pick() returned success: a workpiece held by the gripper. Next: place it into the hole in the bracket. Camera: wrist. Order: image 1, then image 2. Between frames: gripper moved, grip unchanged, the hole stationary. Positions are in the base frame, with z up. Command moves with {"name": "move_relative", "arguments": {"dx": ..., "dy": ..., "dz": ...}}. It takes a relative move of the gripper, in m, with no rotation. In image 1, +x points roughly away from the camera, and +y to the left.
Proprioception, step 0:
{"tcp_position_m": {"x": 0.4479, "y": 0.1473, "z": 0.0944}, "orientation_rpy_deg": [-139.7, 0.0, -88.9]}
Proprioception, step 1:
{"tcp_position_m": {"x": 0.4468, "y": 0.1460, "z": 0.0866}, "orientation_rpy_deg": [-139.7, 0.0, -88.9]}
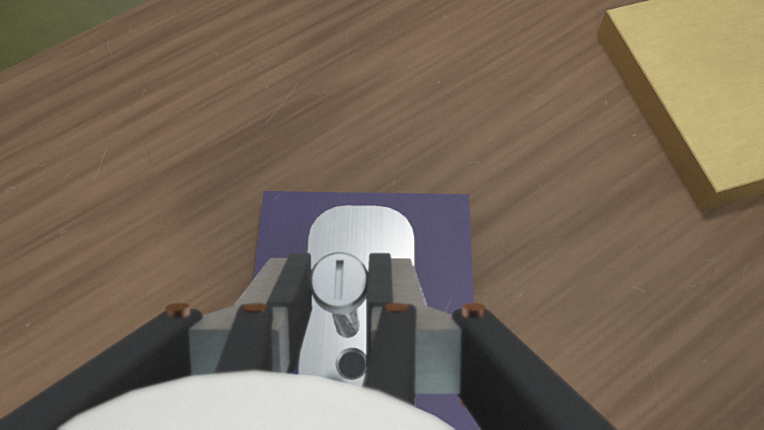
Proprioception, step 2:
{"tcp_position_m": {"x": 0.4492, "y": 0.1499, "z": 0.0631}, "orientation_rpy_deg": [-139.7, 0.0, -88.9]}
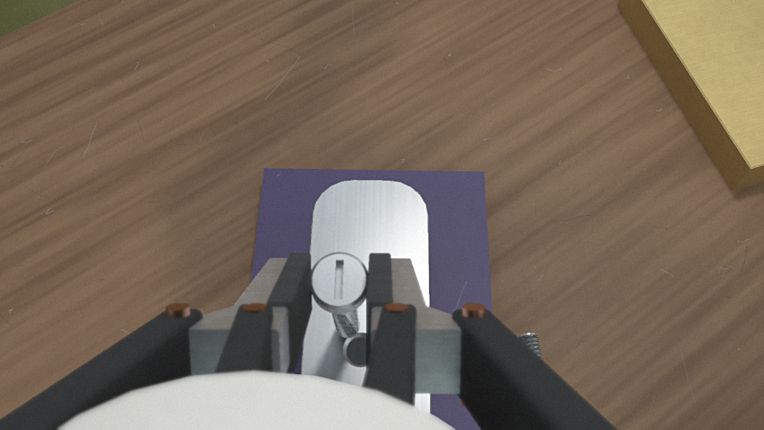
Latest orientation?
[-139.7, 0.0, -88.9]
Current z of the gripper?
0.0631
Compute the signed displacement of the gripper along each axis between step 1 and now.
{"x": 0.0024, "y": 0.0039, "z": -0.0235}
